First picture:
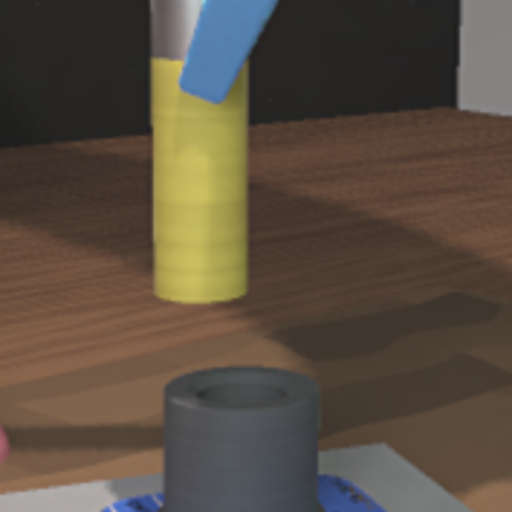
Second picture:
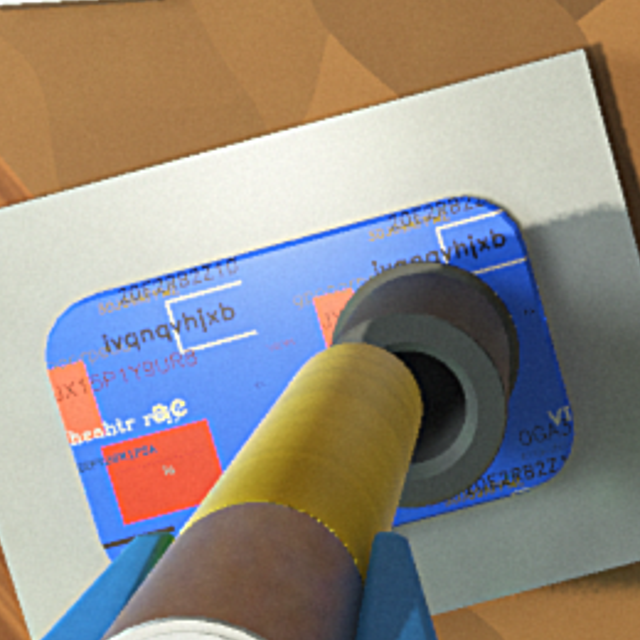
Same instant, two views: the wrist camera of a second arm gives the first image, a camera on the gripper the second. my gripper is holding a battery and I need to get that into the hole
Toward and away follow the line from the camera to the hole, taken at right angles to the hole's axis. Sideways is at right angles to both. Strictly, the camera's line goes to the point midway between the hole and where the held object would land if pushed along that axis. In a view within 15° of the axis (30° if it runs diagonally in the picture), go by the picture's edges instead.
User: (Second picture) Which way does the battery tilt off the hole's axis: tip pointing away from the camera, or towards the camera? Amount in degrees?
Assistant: Away, 1°

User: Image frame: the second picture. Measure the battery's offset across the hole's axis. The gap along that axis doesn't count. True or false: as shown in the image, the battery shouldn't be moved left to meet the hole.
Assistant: True

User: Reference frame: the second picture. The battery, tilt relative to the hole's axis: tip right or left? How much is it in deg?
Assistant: 0°

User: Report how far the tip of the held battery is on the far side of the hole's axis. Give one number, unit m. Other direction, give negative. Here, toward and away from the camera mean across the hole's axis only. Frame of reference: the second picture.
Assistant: -0.0064
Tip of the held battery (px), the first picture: (201, 293)
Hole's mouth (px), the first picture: (242, 386)
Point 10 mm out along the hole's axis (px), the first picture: (242, 340)
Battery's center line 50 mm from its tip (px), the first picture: (199, 46)
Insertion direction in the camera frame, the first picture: [-0.05, 0.98, 0.17]
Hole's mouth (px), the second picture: (407, 411)
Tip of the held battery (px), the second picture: (355, 408)
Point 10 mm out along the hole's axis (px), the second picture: (399, 436)
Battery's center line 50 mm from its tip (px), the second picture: (251, 621)
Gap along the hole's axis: 0.0214 m
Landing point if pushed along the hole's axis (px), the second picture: (378, 358)
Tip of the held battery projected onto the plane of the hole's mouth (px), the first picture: (200, 394)

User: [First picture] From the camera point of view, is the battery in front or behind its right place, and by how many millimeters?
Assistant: In front, 4.9 mm

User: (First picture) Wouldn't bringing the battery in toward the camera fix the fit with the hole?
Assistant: No
